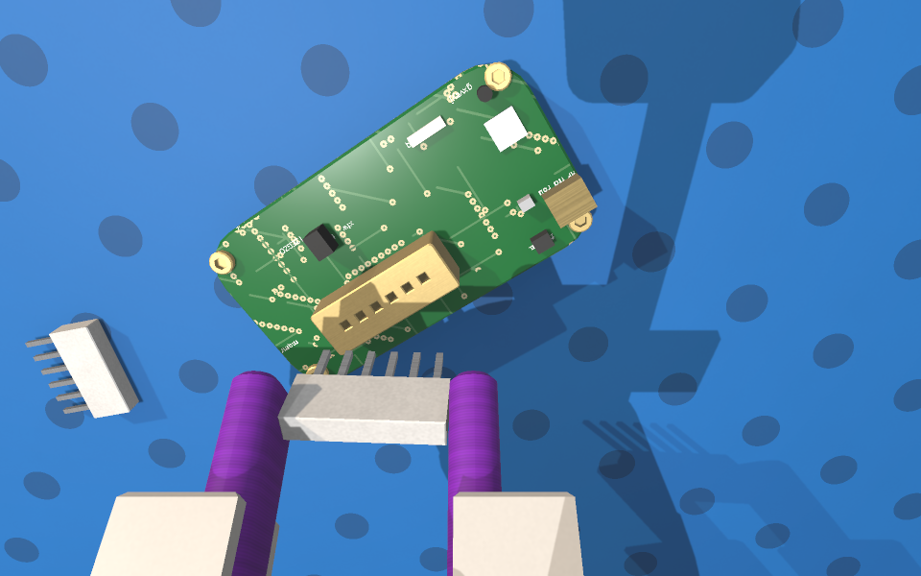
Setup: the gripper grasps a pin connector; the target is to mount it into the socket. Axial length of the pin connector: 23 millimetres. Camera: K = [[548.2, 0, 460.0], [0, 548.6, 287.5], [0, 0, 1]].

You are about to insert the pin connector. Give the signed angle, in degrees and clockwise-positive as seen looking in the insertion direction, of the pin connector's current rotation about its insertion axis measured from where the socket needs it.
+33°
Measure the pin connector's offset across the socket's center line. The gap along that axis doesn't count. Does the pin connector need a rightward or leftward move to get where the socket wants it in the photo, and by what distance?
Leftward, 3.3 mm
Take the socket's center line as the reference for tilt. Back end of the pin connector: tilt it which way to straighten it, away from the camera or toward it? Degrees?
Toward the camera, 10°
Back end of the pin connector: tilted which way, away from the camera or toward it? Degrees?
Away from the camera, 10°
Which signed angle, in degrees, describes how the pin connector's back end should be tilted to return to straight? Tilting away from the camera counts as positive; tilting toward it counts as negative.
-10°
